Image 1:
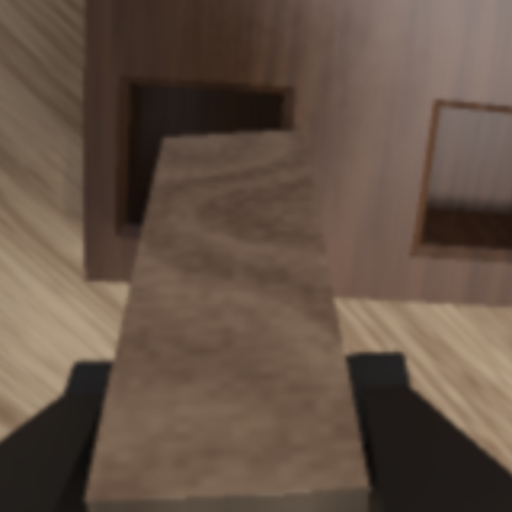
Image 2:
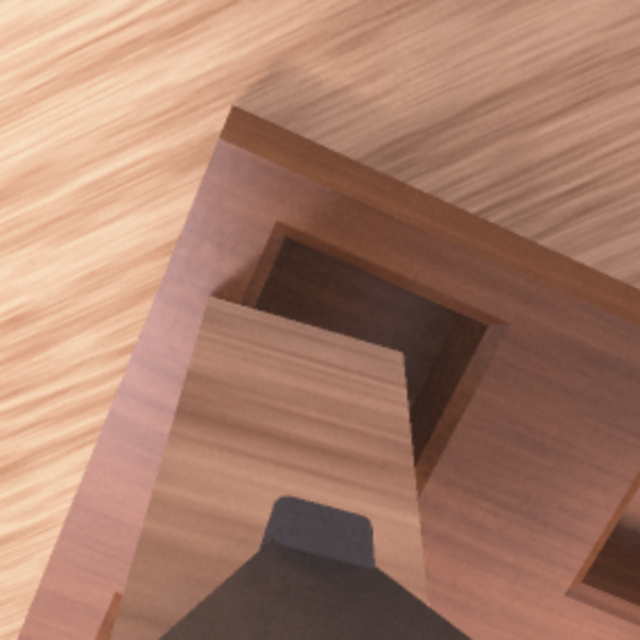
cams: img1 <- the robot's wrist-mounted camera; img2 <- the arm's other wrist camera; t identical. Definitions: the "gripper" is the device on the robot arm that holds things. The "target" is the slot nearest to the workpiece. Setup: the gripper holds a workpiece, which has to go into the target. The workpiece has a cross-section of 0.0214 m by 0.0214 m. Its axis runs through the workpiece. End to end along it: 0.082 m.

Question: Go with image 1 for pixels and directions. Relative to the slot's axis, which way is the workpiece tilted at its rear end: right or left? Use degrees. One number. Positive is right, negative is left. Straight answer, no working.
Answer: 1
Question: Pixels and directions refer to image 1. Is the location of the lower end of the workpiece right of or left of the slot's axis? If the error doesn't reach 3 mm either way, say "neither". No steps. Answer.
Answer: Right
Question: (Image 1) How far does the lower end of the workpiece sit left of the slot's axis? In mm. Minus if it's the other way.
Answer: -6
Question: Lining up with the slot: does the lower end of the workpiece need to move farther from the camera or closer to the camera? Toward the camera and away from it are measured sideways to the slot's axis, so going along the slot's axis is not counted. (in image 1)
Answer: Closer
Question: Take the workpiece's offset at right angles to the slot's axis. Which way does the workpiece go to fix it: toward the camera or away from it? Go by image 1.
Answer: Toward the camera, 5 mm.
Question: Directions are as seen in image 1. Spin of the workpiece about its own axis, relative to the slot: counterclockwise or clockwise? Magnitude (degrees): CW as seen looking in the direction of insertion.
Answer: Counterclockwise, 7°
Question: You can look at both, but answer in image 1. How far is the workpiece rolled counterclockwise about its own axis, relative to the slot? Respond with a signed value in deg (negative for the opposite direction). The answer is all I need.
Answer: 7
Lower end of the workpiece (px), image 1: [237, 197]
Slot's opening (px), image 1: [202, 164]
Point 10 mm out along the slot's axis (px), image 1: [198, 189]
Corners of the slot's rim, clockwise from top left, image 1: [128, 86], [285, 97], [272, 238], [125, 228]
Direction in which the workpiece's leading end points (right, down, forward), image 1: [-0.05, -0.42, 0.91]
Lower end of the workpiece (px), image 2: [279, 413]
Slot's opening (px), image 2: [342, 383]
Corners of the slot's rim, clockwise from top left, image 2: [284, 241], [490, 330], [394, 513], [199, 434]
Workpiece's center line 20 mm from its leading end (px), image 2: [269, 498]
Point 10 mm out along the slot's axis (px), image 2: [342, 419]
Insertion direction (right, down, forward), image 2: [0.00, -0.43, 0.90]
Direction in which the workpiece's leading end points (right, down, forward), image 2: [0.01, -0.45, 0.89]
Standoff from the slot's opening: 0 mm
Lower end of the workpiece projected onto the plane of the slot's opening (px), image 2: [279, 411]
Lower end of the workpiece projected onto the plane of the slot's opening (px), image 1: [237, 196]
